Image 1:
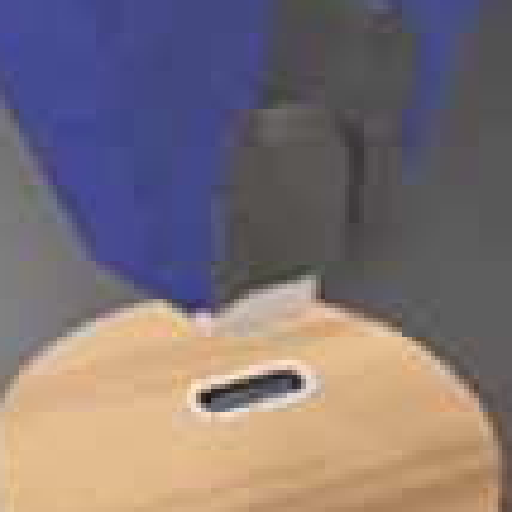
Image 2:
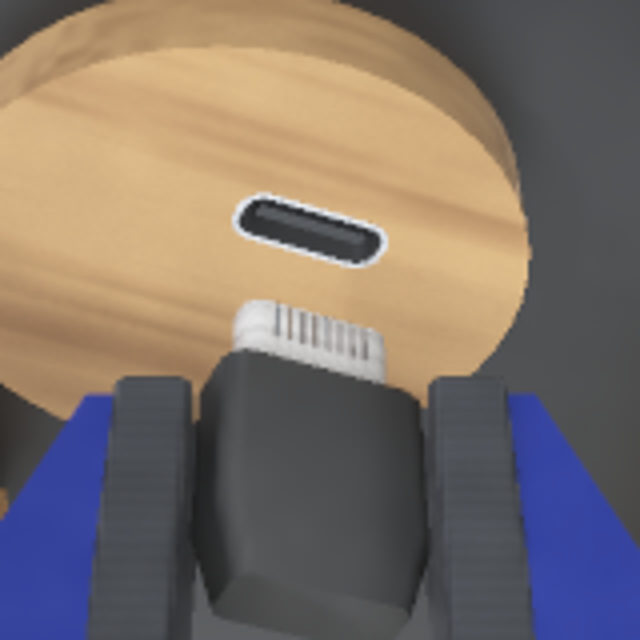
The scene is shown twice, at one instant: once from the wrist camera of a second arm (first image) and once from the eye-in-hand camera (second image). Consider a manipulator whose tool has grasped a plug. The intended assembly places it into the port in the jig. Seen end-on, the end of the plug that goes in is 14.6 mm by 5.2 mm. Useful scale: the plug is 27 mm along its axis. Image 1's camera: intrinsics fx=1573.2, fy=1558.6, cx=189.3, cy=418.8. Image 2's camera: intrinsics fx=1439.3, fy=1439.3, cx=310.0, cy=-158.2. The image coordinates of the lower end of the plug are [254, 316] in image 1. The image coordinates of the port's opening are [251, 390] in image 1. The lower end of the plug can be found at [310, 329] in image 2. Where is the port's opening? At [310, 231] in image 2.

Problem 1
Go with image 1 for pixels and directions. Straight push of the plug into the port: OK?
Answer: Yes. It's lined up and straight, so guide it straight in.
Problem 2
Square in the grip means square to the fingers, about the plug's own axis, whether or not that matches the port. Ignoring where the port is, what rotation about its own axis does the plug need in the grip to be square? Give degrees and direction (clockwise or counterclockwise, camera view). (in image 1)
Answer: 23° counterclockwise
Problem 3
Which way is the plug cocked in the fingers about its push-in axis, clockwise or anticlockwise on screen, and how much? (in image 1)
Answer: clockwise, 23°
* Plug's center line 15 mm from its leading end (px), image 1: [261, 215]
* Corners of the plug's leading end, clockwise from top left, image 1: [191, 318], [298, 291], [317, 314], [209, 342]
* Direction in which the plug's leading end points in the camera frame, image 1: [-0.02, 0.75, 0.66]
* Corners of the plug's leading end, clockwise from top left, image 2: [248, 293], [391, 332], [368, 364], [228, 326]
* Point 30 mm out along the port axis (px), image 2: [312, 508]
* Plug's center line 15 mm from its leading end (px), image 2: [310, 475]
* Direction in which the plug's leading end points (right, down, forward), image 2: [0.00, -0.55, 0.83]
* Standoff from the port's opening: 12 mm
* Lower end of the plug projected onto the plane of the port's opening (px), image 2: [309, 231]
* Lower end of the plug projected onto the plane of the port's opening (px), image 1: [250, 390]
